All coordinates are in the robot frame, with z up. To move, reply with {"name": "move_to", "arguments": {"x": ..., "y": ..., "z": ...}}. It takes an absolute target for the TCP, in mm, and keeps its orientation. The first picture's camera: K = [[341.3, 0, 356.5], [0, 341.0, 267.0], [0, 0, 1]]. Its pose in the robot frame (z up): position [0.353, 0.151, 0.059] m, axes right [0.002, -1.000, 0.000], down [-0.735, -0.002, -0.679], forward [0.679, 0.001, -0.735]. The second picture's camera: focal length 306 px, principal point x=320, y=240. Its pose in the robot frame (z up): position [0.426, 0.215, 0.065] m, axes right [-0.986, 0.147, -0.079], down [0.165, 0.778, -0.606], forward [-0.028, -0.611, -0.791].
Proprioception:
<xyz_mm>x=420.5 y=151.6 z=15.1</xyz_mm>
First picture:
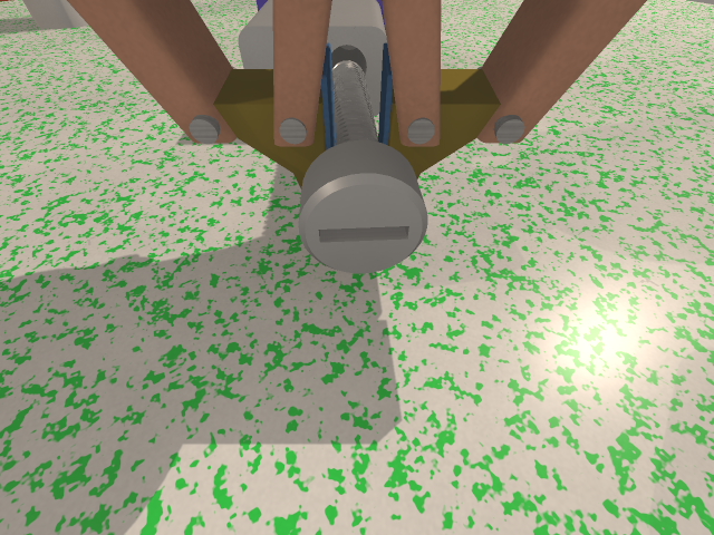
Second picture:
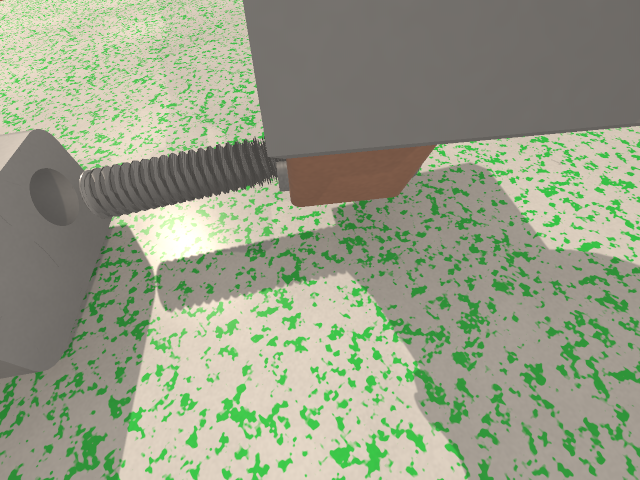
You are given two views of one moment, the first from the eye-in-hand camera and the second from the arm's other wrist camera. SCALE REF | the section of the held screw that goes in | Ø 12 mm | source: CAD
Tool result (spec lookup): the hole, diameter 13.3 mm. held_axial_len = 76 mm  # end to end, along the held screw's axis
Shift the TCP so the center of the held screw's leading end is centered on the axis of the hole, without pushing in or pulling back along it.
{"name": "move_to", "arguments": {"x": 420.5, "y": 151.7, "z": 16.3}}
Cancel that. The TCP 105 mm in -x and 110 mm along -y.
{"name": "move_to", "arguments": {"x": 315.5, "y": 41.6, "z": 15.1}}
